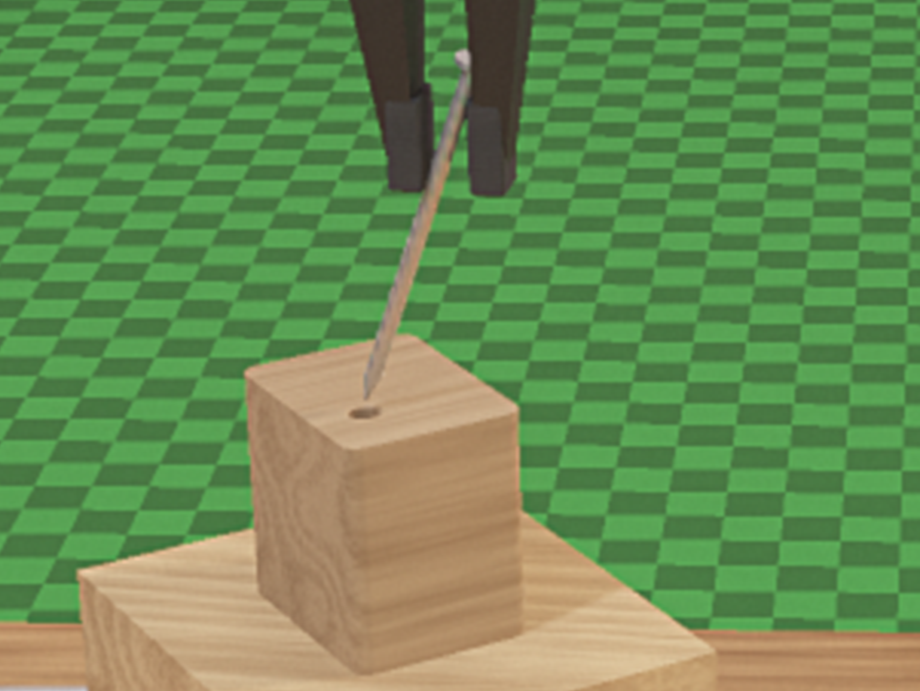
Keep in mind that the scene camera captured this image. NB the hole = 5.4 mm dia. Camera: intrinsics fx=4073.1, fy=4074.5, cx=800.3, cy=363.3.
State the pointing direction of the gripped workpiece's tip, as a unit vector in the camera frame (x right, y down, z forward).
[-0.32, 0.86, 0.41]
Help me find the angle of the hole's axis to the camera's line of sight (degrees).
68
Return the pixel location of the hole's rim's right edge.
(380, 410)
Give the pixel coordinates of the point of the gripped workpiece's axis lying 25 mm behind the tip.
(407, 267)
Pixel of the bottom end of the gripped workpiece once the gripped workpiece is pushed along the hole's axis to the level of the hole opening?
(365, 410)
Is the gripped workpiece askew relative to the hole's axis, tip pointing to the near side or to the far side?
Far side
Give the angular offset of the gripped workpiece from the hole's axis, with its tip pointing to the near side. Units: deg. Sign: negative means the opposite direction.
-6
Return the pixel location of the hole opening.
(364, 411)
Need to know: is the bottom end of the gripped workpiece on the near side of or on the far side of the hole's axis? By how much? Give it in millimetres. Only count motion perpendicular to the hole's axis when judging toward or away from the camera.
1 mm to the far side
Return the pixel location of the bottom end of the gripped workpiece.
(365, 399)
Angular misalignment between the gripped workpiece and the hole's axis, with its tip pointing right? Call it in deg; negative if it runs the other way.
-18
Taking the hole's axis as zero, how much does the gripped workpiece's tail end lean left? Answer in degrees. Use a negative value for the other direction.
-18
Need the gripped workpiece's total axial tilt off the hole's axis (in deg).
19
